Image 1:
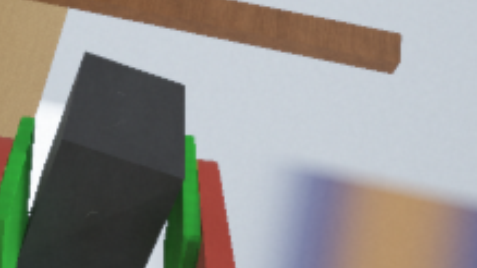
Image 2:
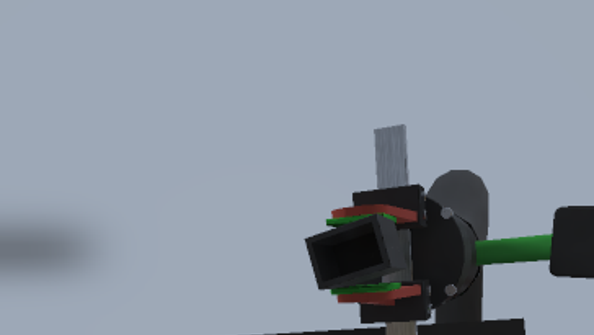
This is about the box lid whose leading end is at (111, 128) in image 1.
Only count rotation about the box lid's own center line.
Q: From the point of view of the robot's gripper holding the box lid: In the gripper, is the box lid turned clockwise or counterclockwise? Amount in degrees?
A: Clockwise, 13°
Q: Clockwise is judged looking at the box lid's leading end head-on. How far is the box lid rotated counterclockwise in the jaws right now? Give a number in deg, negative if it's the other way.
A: 13
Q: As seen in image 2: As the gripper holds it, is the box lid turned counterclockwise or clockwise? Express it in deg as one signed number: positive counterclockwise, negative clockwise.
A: 13
